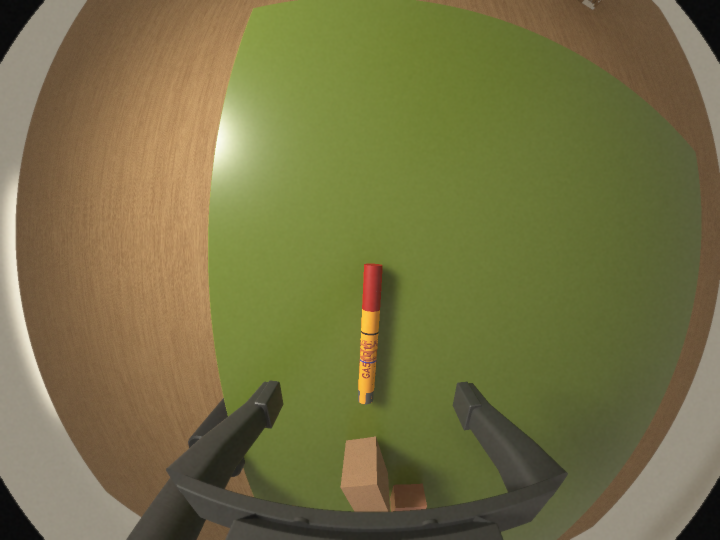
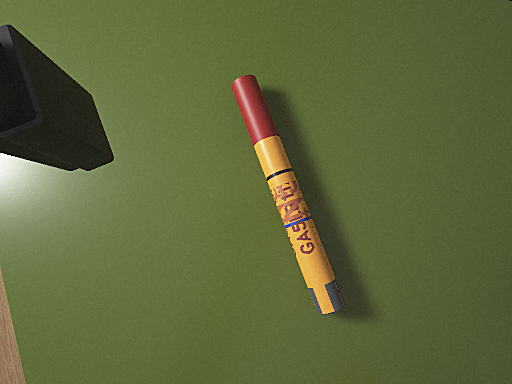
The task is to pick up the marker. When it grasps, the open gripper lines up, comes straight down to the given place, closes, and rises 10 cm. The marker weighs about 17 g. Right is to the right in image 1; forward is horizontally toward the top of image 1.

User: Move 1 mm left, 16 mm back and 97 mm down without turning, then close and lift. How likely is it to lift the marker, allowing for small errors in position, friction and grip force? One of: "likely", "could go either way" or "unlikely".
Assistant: unlikely

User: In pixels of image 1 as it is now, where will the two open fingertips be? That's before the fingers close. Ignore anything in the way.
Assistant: (315, 345) and (419, 346)

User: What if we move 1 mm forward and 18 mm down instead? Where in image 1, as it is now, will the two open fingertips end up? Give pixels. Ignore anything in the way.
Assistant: (290, 375) and (446, 376)

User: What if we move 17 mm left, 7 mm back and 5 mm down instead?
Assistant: (259, 395) and (421, 402)

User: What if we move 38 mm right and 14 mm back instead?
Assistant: (353, 418) and (509, 405)

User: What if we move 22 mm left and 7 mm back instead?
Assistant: (248, 397) and (413, 407)
